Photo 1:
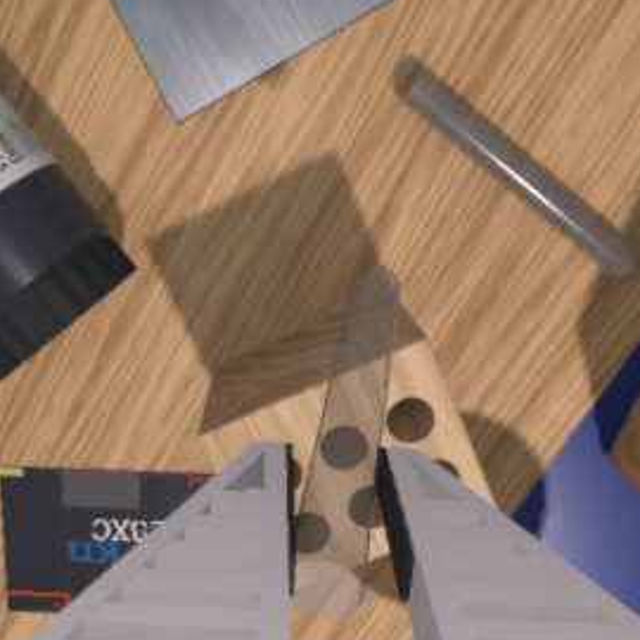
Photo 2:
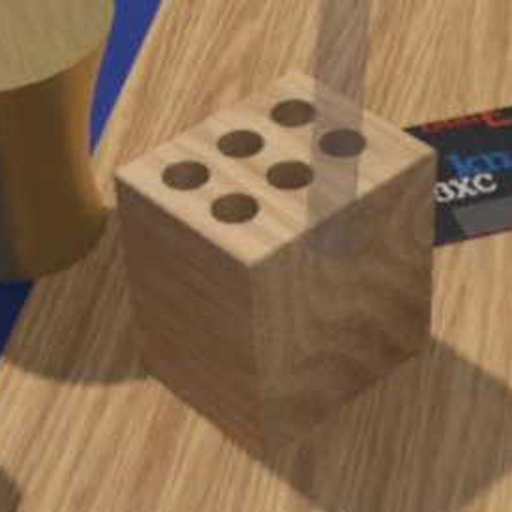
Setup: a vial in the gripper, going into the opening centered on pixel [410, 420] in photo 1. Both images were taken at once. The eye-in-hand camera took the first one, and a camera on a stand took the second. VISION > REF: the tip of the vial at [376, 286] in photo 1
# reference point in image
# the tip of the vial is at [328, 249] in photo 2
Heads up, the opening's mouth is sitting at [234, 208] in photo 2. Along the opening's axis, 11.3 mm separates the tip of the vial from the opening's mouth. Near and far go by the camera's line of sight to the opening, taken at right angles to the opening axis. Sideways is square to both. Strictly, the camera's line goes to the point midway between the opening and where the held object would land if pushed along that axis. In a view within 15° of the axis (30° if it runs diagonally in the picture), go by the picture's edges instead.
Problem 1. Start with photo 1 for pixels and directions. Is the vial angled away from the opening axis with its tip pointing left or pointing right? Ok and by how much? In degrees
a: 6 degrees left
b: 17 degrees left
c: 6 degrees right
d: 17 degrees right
d
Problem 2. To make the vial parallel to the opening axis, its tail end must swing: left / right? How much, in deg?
Right, 17 degrees
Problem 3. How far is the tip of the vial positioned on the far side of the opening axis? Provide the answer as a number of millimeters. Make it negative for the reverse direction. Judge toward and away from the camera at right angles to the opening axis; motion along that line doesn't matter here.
-34.6
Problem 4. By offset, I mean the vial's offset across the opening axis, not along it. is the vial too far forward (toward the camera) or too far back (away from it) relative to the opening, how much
too far forward, 34.6 mm
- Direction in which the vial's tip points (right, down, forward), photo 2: [-0.06, 0.88, 0.47]
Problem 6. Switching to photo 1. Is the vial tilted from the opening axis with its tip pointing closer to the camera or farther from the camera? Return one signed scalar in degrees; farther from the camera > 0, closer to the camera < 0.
-9
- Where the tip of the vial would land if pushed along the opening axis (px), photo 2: [329, 289]
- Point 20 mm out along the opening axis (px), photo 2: [229, 135]
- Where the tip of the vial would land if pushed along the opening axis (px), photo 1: [370, 277]
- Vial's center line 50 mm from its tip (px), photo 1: [352, 423]
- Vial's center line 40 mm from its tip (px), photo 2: [341, 60]
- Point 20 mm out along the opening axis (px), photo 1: [426, 451]
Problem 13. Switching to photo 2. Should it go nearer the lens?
No
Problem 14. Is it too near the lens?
Yes
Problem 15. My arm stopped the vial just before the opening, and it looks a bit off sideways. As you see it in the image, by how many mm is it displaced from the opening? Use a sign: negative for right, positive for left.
-19.9 mm
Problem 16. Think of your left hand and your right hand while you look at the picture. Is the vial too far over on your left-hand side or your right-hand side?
It's too far over on the right-hand side.
